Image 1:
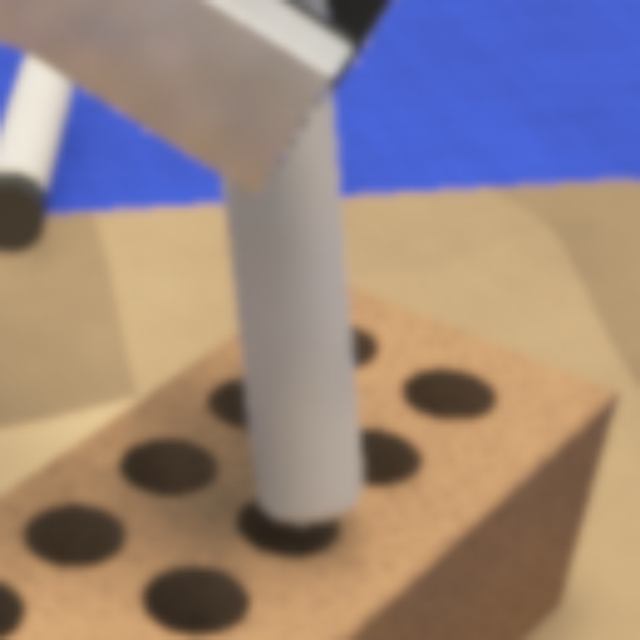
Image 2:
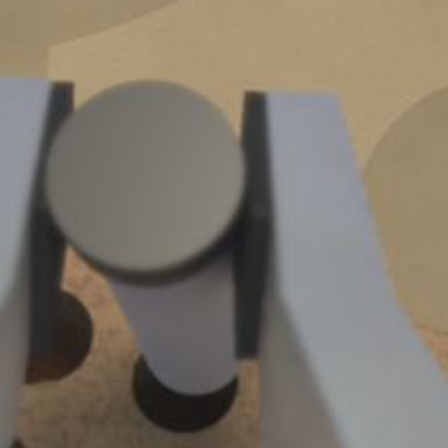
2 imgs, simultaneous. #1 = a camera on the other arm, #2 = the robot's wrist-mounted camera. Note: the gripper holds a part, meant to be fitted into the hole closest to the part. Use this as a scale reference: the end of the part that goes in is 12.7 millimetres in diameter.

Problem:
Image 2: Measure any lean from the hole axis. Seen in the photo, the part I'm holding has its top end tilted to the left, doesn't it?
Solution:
Yes
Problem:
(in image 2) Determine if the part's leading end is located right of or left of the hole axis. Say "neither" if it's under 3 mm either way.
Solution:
neither
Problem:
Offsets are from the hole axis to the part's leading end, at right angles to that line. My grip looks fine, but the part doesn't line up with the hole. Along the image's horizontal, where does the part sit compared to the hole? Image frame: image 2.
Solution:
To the right of it.
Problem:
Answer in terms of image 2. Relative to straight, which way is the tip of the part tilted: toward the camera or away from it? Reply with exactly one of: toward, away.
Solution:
away
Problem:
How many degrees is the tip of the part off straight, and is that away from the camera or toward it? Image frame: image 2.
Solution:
14°, away from the camera
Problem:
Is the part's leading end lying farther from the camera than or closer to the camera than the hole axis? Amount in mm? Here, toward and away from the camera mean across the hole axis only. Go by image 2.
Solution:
farther, 3 mm
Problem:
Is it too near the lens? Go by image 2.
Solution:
No
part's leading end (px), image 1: (310, 500)
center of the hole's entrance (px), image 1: (287, 524)
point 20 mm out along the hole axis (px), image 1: (304, 391)
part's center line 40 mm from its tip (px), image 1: (280, 179)
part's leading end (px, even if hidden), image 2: (197, 342)
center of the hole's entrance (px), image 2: (185, 381)
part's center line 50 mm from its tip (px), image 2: (165, 236)
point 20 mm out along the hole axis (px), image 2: (193, 311)
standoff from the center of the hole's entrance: 5 mm
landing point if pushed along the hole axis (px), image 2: (194, 360)
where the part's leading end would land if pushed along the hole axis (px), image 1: (306, 535)
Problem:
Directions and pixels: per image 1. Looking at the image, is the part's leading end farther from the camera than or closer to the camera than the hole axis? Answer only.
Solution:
closer
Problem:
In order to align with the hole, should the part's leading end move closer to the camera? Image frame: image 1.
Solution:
no
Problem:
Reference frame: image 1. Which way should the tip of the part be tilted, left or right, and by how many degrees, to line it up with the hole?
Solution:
Left, 11 degrees
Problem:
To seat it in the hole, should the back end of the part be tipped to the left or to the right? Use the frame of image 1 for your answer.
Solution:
right
